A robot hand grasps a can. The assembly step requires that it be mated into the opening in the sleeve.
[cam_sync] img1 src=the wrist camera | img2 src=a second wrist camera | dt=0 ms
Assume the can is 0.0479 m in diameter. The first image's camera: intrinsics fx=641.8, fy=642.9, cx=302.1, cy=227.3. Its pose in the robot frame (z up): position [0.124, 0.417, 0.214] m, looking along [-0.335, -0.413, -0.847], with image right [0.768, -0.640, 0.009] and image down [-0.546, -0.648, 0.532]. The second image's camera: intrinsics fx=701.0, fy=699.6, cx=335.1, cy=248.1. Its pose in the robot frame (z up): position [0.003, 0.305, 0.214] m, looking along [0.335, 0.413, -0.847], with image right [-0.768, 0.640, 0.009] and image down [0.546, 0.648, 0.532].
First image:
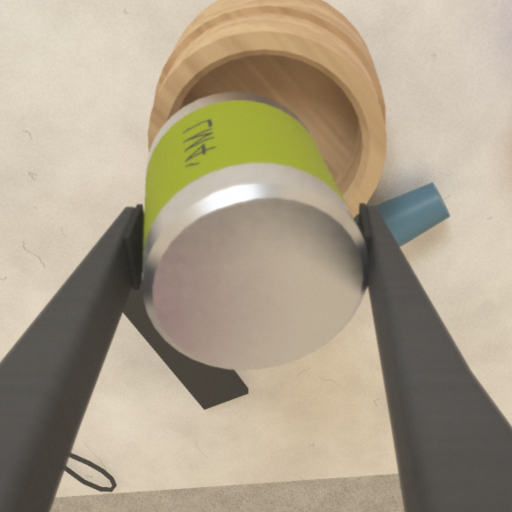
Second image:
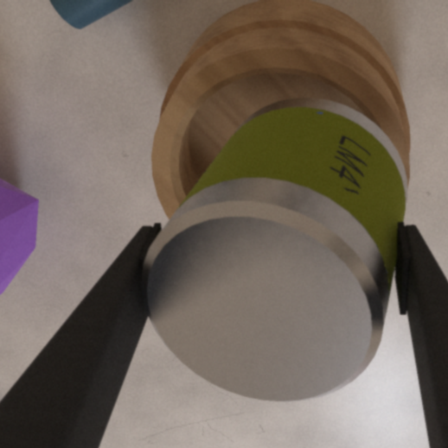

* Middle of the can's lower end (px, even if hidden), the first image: (233, 171)
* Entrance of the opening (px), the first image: (267, 151)
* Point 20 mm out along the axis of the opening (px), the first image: (264, 183)
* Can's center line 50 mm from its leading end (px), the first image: (257, 274)
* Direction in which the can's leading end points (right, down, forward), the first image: [-0.19, -0.52, 0.84]
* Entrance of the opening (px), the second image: (281, 176)
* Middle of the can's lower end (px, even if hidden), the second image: (315, 184)
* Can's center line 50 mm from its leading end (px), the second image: (264, 299)
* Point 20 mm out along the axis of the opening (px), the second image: (276, 212)
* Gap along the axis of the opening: 9.0 mm
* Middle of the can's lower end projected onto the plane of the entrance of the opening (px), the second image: (315, 169)
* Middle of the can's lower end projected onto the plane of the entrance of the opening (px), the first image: (236, 157)
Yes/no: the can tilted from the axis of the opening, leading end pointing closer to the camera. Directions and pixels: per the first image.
No
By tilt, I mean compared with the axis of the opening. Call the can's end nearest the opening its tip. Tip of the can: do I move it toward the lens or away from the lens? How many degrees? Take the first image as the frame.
Toward the lens, 2.1°
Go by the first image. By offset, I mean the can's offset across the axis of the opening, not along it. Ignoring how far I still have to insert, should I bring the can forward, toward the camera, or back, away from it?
I should bring it forward.
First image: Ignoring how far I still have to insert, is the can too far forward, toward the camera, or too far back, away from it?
It's too far back.
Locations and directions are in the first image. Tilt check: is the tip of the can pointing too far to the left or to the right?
left
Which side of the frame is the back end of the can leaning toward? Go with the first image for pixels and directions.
Right
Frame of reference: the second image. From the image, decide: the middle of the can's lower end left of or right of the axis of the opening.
Right
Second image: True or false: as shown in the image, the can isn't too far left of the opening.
True
